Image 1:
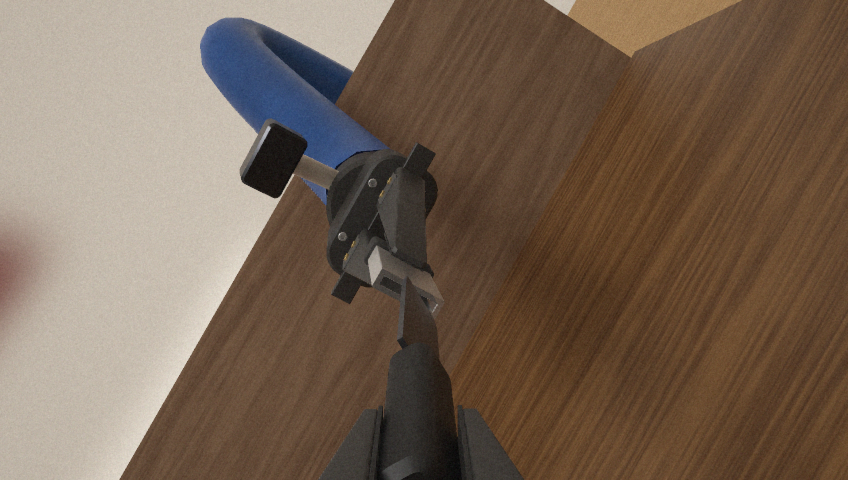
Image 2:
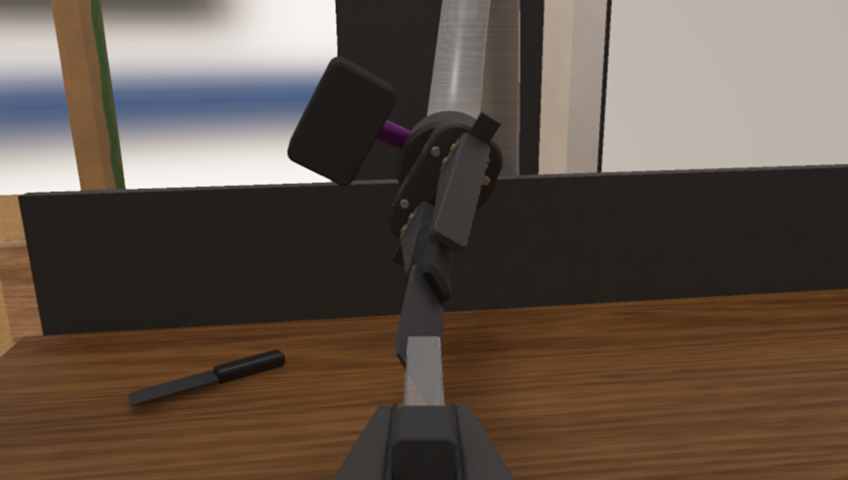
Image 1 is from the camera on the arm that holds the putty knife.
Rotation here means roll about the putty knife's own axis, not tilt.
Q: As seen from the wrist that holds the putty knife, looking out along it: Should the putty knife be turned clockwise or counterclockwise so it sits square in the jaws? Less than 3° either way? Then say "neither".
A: clockwise
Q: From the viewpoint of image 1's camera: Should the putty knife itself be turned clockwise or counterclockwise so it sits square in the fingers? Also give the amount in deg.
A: 30° clockwise
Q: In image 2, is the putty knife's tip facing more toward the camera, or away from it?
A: toward
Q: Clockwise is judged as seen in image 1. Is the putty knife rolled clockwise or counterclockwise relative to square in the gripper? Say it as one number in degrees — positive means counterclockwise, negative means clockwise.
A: 30
